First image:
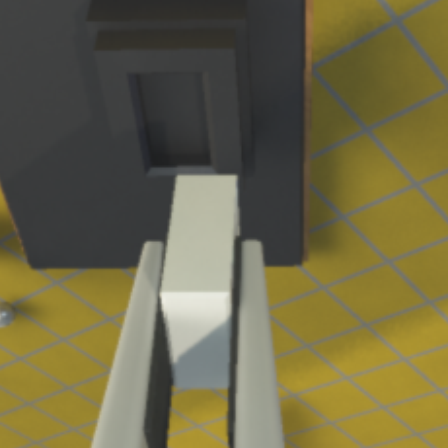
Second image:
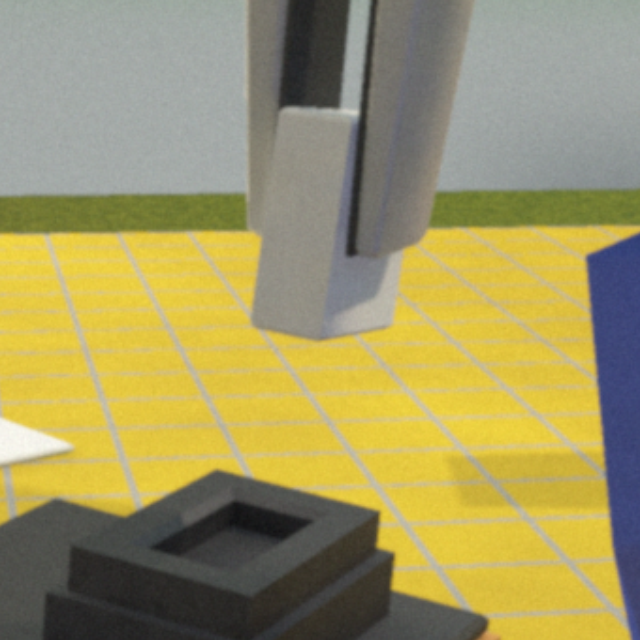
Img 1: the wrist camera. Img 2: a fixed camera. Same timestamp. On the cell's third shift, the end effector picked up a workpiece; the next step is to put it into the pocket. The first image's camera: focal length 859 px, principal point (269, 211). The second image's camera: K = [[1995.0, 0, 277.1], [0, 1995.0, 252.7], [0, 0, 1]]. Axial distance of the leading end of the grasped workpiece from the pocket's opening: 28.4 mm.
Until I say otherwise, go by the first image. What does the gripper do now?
Tilt the workpiece's tail end 6.6° away from the camera, pivoting on its leading end. Shift the workpiece 0.83 cm left and 0.44 cm away from the camera. Then slide it straight in.

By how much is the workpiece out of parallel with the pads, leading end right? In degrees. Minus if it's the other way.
0.2
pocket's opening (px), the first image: (174, 126)
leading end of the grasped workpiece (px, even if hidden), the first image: (210, 222)
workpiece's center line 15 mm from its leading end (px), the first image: (205, 284)
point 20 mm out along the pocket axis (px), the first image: (166, 200)
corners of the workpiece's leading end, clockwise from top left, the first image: (181, 176), (232, 175), (237, 264), (191, 265)
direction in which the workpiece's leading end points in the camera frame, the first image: [0.01, -0.66, 0.75]
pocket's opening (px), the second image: (232, 527)
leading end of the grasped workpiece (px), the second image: (322, 328)
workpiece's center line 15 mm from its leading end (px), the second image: (339, 213)
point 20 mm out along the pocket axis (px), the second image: (245, 382)
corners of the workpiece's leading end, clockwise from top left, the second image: (255, 328), (327, 316), (385, 329), (317, 341)
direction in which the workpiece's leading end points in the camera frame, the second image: [-0.14, 0.98, 0.11]
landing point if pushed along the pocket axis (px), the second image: (302, 536)
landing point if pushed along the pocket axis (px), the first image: (217, 114)

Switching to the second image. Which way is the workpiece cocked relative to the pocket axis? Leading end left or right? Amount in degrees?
left, 2.8°

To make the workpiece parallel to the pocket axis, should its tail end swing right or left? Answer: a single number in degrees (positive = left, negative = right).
2.8

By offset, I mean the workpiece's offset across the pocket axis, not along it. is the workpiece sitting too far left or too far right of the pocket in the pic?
too far right
